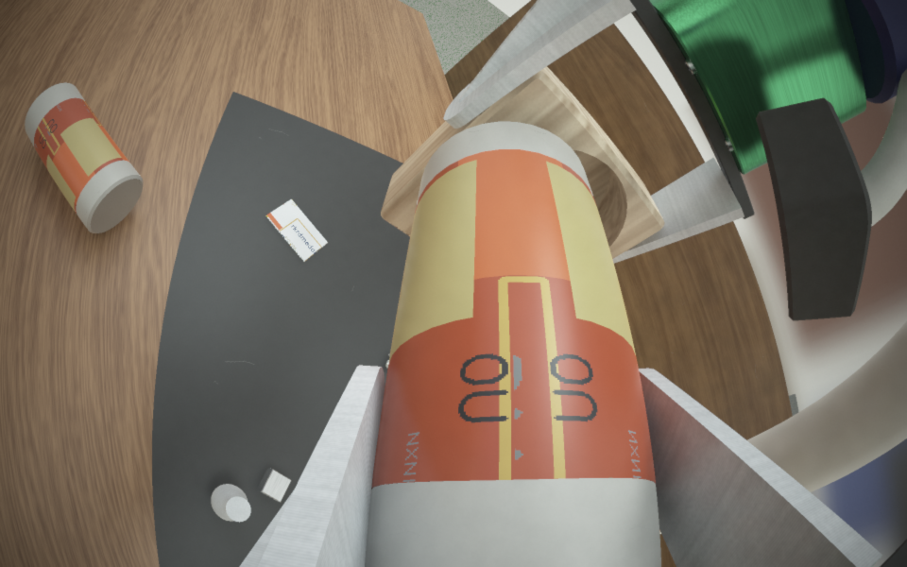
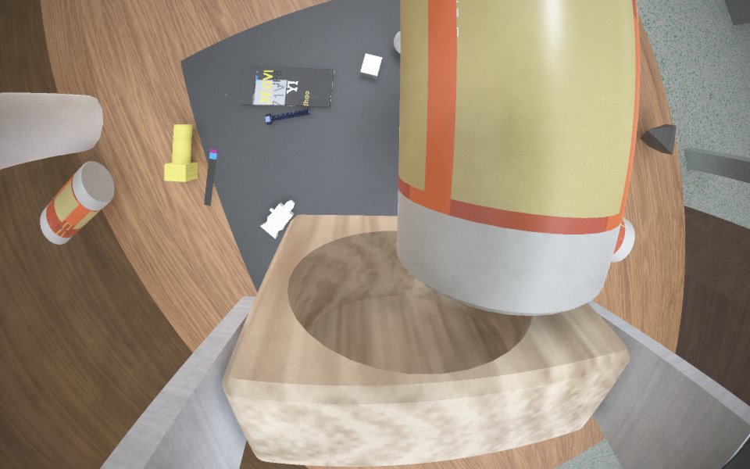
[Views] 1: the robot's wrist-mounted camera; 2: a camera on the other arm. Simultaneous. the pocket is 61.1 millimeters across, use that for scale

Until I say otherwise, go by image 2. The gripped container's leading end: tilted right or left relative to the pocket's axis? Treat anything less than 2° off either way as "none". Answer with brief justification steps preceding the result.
Leading end at x=501, y=258
50 mm back along its center line: x=520, y=60
If it were straight, that would be at x=531, y=61
The difference has a component of 10.2 px left
At about 4.22 px/mm, that's 10.2 / 4.22 = 2.4 mm
Its tail end leans asin(2.4 / 50) = 3° that way, so its leading end points right
So: right
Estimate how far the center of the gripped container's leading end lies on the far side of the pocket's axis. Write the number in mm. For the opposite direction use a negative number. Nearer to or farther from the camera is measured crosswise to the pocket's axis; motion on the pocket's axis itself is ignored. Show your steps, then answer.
Image 2: leading end at x=501, y=258, pocket at x=412, y=280
Image 1: leading end at x=504, y=191, pocket at x=549, y=219
Let g be the gap along the axis, d the offset away from image 2's camera, and s the offset to the right in image 2
s ≈ 21.5 mm
In image 2 it looks 8.1 mm out along the axis: 0.85 g + 0.52 d - 0.08 s = 8.1
In image 1 it looks -13.1 mm across the axis (right is positive): -0.99 d - 0.11 s = -13.1
Solving: g = 4.9 mm, d = 10.8 mm
So: 10.8
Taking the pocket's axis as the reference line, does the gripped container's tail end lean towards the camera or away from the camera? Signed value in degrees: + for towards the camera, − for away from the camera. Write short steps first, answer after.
Leading end at x=501, y=258
50 mm back along its center line: x=520, y=60
If it were straight, that would be at x=531, y=61
The difference has a component of 1.2 px away from the camera
At about 0.81 px/mm, that's 1.2 / 0.81 = 1.5 mm
Its tail end leans asin(1.5 / 50) = 2° that way, so its leading end points towards the camera
So: -2
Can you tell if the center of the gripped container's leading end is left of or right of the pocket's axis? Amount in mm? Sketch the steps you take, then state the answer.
Leading end at x=501, y=258, pocket at x=412, y=280
Gap along the axis ≈ 5.1 mm
Pushed straight in, it lands at x=497, y=274
Its miss has a component of 82.2 px right
Scale that way ≈ 3.83 px/mm
Offset = 82.2 / 3.83 = 21.5 mm
So: 21.5 mm right
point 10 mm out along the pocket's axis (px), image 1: x=553, y=236
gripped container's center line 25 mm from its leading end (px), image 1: x=507, y=244
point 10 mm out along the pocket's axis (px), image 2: x=417, y=244
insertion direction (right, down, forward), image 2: [-0.04, 0.91, 0.41]
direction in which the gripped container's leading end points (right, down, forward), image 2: [-0.01, 0.93, 0.37]
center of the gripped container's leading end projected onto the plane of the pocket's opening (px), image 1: x=503, y=183
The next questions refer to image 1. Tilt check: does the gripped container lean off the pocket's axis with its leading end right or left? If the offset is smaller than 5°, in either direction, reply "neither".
neither
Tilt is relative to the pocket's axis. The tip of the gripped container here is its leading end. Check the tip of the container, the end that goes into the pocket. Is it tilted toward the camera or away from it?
Toward the camera
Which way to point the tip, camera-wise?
Away from the camera.
